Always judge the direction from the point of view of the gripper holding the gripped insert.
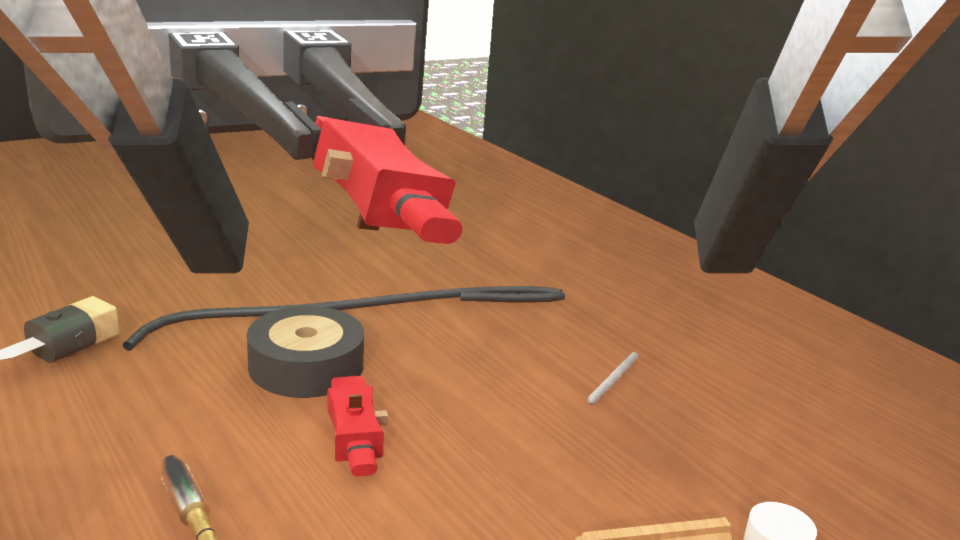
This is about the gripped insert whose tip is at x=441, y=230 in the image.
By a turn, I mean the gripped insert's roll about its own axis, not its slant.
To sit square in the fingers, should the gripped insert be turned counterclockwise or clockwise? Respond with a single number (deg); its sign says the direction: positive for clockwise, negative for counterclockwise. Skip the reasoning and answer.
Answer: 13
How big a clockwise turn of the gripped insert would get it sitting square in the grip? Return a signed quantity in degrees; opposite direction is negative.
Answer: 13
